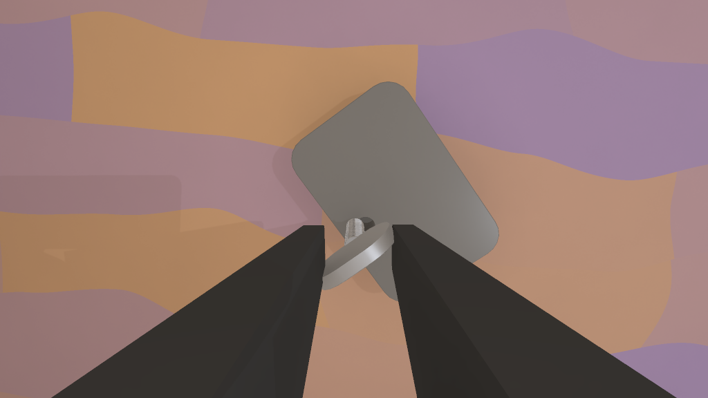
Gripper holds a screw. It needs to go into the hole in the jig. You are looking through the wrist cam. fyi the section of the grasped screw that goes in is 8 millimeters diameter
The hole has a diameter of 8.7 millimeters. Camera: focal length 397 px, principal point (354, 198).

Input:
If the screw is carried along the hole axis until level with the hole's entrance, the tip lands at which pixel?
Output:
(355, 225)
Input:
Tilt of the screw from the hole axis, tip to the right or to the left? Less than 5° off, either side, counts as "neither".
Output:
neither
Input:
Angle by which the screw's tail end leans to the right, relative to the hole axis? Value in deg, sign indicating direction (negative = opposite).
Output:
+2
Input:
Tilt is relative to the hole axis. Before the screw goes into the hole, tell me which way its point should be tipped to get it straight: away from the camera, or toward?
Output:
Toward
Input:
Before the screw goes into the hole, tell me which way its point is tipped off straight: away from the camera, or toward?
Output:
Away
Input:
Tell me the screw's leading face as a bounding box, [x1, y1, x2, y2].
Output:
[346, 218, 363, 234]
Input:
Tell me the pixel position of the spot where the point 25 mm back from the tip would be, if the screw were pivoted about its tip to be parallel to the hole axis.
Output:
(352, 244)
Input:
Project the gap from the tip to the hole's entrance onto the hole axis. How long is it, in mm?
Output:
1.5 mm
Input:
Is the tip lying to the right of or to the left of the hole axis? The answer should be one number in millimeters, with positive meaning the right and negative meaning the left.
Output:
-4.5
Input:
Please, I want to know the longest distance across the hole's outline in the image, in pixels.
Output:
19
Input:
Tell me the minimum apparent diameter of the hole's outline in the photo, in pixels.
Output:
19
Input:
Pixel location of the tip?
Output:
(355, 226)
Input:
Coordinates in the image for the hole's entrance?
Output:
(365, 226)
